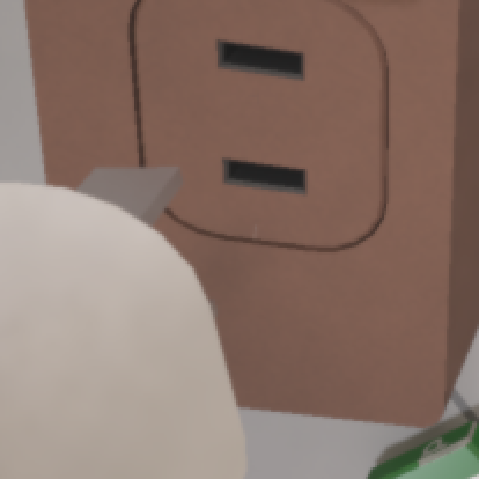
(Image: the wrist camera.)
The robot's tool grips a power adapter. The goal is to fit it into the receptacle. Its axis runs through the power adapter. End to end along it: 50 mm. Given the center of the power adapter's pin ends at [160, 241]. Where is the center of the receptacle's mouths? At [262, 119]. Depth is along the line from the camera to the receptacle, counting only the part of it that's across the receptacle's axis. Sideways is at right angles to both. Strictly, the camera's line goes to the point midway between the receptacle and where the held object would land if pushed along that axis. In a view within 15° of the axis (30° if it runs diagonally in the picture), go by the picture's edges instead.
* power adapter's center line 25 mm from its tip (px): [21, 433]
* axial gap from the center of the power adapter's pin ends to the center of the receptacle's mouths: 23 mm
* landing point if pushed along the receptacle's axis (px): [261, 119]

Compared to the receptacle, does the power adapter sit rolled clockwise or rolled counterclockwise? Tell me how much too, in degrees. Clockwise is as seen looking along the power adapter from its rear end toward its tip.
counterclockwise, 9 degrees

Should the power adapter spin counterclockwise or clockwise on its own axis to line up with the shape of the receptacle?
clockwise

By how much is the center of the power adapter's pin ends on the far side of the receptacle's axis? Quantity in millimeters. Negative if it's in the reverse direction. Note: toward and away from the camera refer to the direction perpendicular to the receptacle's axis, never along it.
0
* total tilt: 3 degrees
